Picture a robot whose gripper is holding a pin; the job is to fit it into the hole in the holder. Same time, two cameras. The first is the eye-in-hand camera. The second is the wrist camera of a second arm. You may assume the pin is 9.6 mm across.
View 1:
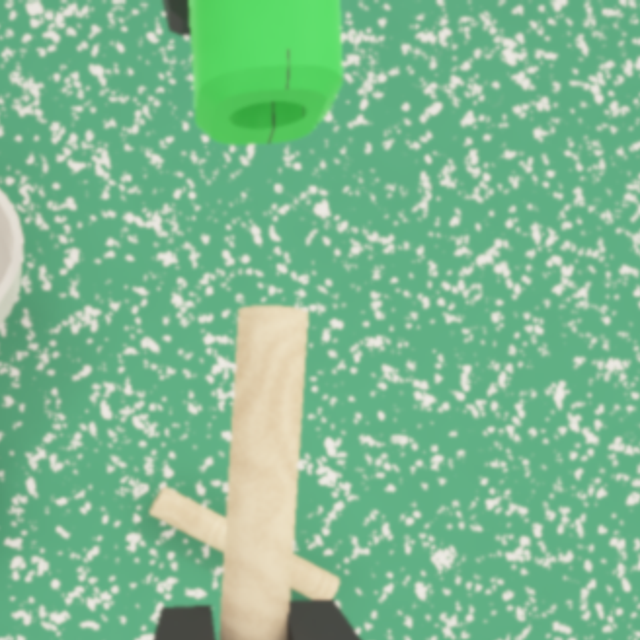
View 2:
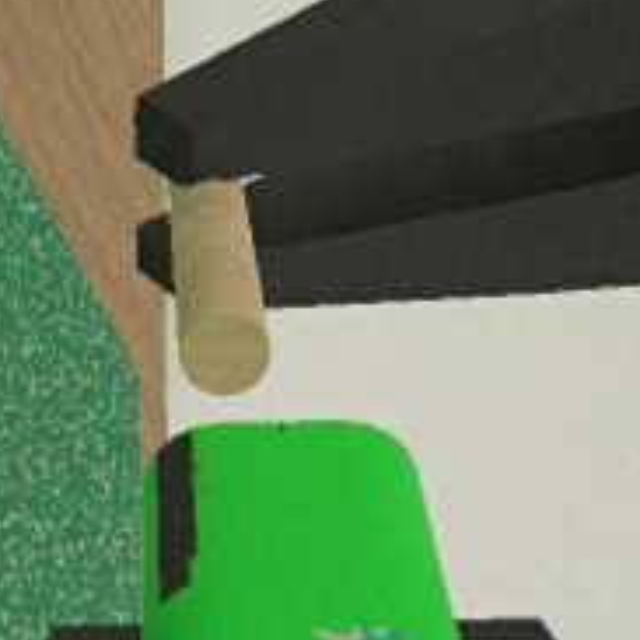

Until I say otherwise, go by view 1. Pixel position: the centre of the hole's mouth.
(268, 115)
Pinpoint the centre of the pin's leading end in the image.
(273, 311)
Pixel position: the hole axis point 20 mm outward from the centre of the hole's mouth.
(274, 267)
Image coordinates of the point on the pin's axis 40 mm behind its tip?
(255, 594)
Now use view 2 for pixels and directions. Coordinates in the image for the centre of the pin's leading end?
(224, 354)
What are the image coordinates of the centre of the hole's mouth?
(291, 493)
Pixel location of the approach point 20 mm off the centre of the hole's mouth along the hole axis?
(276, 380)
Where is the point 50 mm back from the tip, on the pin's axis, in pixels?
(206, 195)
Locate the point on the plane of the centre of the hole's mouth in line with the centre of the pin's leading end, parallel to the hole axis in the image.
(237, 493)
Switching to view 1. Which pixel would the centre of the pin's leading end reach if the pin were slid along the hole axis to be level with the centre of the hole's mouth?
(265, 128)
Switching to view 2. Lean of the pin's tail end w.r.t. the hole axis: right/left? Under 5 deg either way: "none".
none
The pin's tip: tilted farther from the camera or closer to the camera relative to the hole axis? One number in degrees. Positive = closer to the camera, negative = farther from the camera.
+6.0
